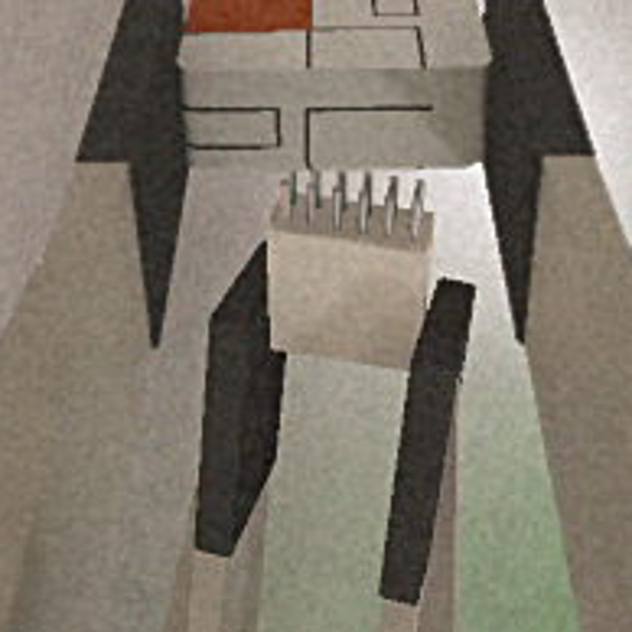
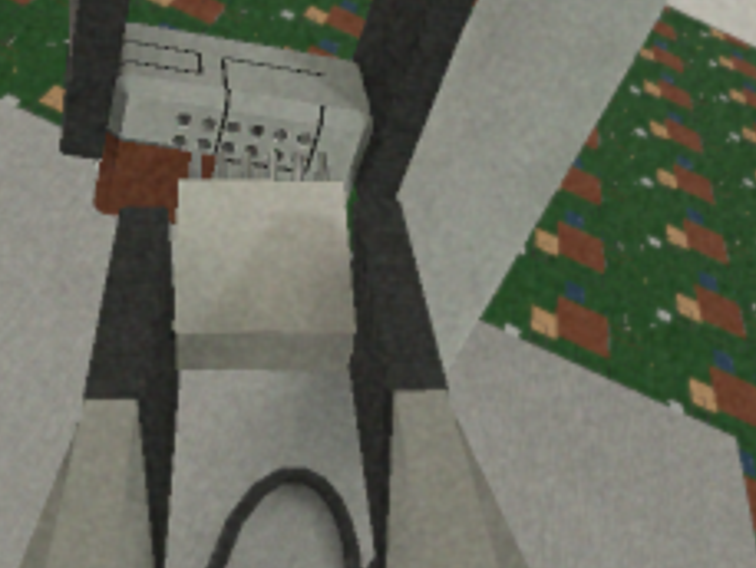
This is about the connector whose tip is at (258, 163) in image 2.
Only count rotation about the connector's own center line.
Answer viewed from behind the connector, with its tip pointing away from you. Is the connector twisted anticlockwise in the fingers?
No
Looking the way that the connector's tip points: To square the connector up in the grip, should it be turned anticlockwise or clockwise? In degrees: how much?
Anticlockwise, 3.7°
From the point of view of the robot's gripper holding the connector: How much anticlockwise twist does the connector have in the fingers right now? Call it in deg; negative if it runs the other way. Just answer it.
-3.7
